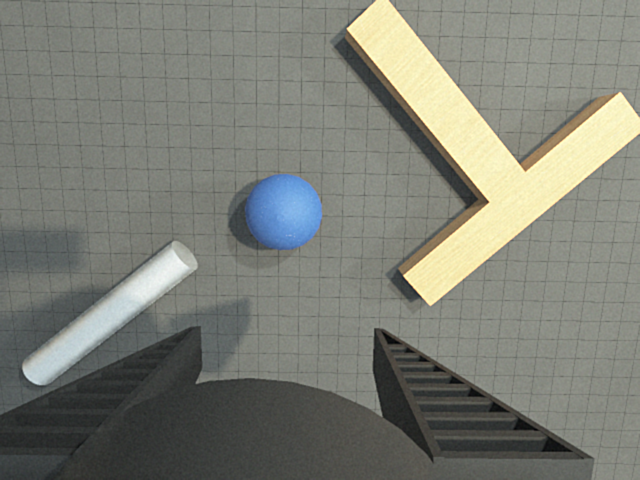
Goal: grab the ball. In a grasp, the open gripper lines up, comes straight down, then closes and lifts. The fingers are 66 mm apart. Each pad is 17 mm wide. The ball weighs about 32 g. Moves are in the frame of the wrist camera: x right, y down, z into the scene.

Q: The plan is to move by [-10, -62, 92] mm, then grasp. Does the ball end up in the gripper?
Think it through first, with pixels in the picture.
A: Open fingertips: [227, 205] and [337, 207]
Their height above the table: 29 mm
Way in: clear.
The fingers overlap it by 18 mm from their tips.
Width at the pads: 44 mm
Once gripped, the pads press on it about 10° from head-on.
Weight: about 32 g
Center of mass: [283, 212], 4 mm horizontally from the middle of where it's gripped
The pads can hold that.
Answer: Yes

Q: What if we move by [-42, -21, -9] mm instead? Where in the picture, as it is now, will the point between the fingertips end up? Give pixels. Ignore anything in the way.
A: [169, 296]

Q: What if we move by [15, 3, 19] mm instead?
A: [324, 343]

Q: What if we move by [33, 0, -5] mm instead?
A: [374, 351]

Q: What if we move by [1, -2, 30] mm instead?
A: [295, 326]

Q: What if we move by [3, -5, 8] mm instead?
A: [297, 330]

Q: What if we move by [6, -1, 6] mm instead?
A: [302, 342]

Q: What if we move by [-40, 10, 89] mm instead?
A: [230, 326]

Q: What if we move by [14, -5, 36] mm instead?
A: [323, 317]
